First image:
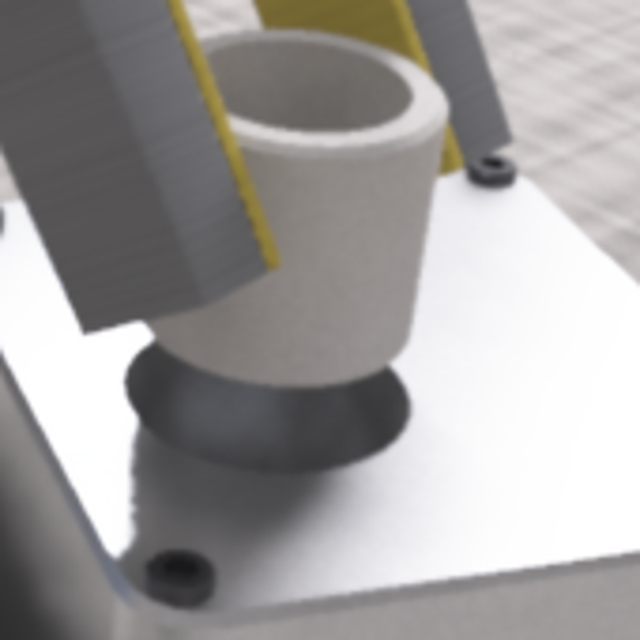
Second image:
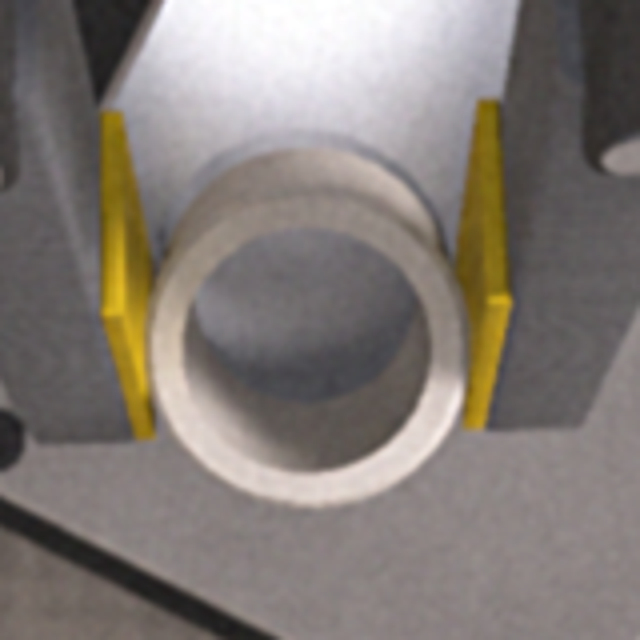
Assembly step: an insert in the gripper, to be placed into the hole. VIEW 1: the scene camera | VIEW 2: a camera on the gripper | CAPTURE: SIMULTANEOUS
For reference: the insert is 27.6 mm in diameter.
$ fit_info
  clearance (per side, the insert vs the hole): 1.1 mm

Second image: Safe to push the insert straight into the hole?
Yes. It's lined up and straight, so guide it straight in.
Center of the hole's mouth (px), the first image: (266,391)
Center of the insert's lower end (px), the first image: (274,312)
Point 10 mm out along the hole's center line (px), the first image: (277,306)
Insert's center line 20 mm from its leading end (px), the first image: (296,129)
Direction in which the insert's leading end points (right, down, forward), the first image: [-0.08, 0.82, 0.56]
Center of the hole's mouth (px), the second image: (301,282)
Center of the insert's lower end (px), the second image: (305,295)
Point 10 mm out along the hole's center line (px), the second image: (301,302)
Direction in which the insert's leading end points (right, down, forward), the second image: [0.00, -0.36, 0.93]
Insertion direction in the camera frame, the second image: [-0.01, -0.36, 0.93]
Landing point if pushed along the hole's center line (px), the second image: (304,277)
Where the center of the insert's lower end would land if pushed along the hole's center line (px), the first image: (265,388)
